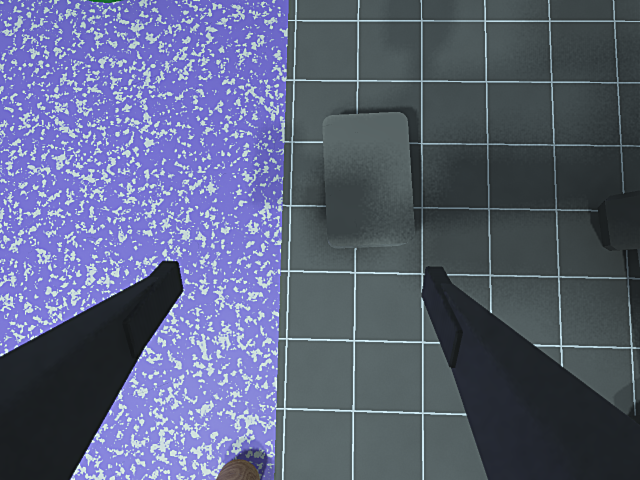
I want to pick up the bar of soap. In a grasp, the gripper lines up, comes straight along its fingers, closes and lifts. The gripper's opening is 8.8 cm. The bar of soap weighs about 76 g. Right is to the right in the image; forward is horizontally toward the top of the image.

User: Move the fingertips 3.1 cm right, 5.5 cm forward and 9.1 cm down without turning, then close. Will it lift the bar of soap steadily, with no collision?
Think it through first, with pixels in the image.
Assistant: Open fingertips: [291, 186] and [432, 188]
Their height above the table: 1.1 cm
Way in: clear.
The fingers overlap it by 1.7 cm from their tips.
Width at the pads: 5.1 cm
Once gripped, the pads press on it head-on.
Weight: about 76 g
Center of mass: [365, 182]
The pads can hold that.
Answer: Yes
